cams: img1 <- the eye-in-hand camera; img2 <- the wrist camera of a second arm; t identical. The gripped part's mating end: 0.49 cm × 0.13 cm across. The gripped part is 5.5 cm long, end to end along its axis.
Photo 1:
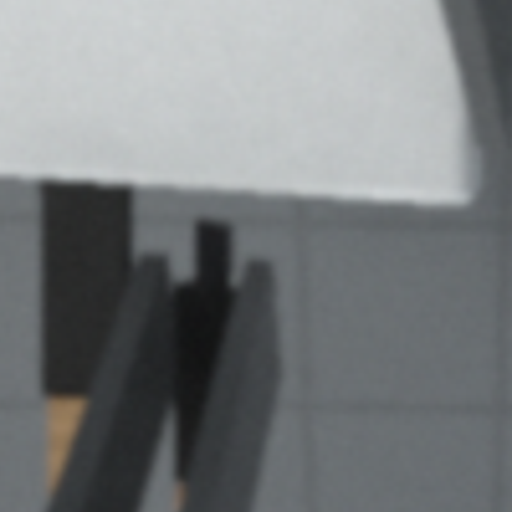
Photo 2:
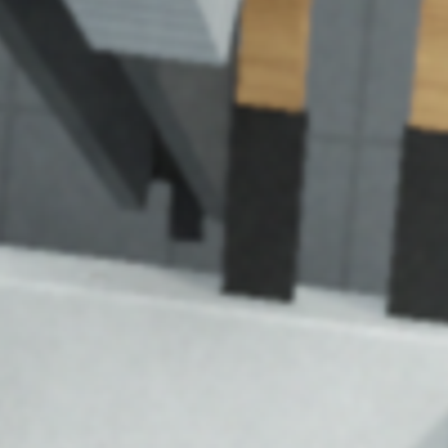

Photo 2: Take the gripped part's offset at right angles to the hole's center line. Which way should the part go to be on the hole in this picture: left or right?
left
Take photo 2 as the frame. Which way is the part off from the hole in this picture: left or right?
right
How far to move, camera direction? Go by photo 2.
4.4 mm toward the camera.
